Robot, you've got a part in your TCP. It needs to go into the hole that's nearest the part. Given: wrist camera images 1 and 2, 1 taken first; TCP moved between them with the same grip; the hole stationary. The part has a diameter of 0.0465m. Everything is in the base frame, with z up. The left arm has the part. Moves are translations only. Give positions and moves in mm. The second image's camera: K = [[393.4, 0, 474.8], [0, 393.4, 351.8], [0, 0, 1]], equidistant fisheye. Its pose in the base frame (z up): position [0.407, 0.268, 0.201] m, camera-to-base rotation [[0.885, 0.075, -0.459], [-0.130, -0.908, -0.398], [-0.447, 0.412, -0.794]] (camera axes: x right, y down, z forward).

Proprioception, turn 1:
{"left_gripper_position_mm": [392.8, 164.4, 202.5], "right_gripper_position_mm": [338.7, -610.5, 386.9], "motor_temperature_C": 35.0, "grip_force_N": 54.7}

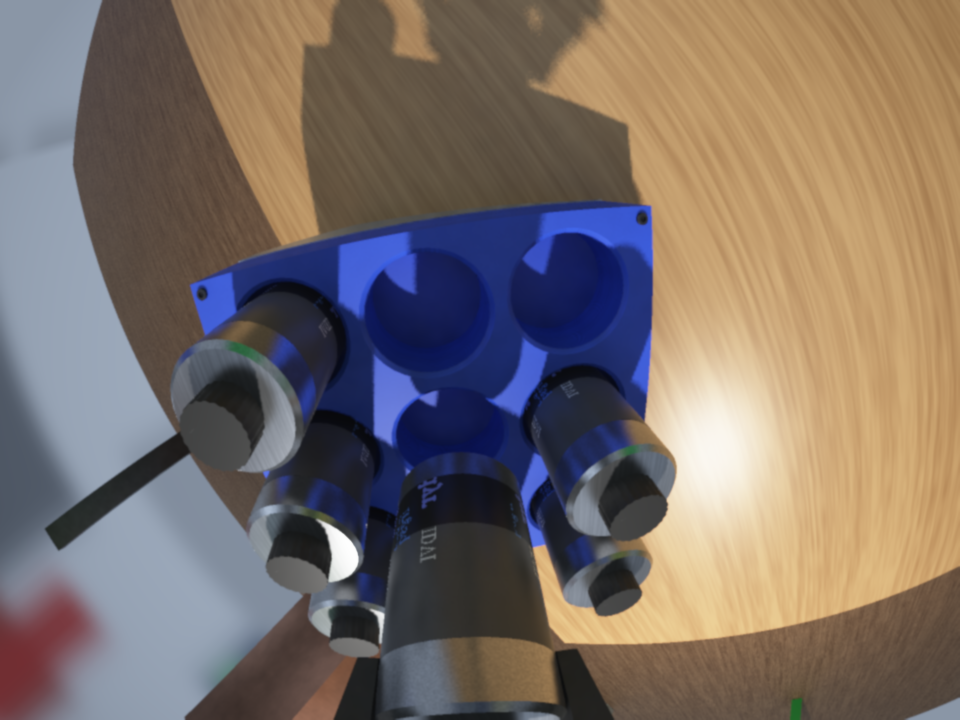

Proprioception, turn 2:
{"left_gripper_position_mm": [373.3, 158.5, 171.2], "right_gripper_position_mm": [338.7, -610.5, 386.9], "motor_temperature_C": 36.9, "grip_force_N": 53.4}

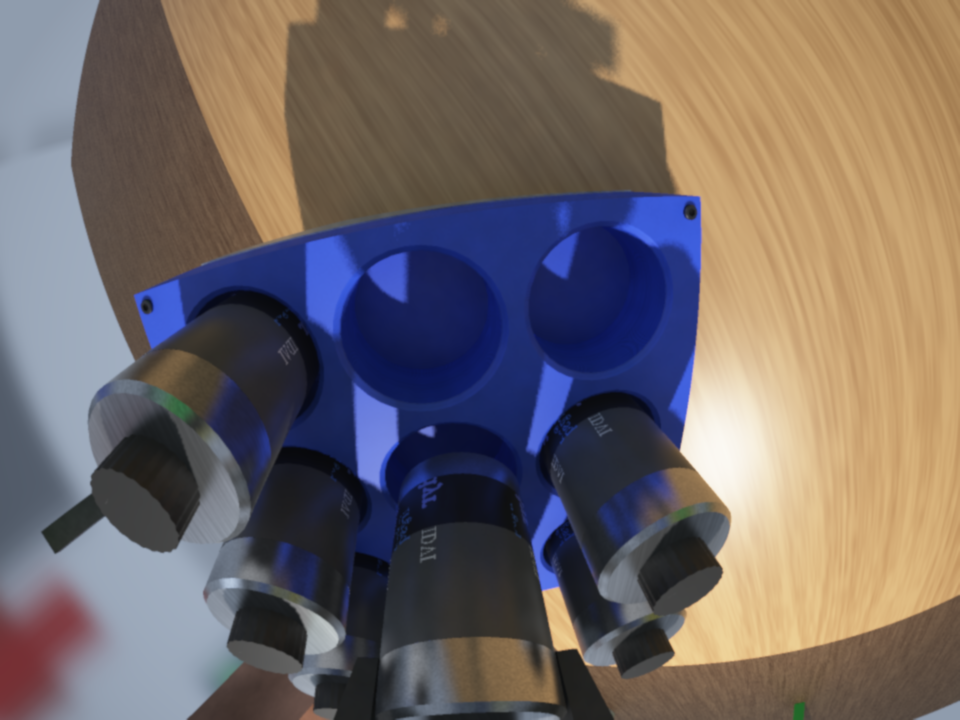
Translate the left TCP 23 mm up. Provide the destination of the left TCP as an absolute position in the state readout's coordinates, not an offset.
[373.3, 158.5, 194.2]
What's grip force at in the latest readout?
53.4 N
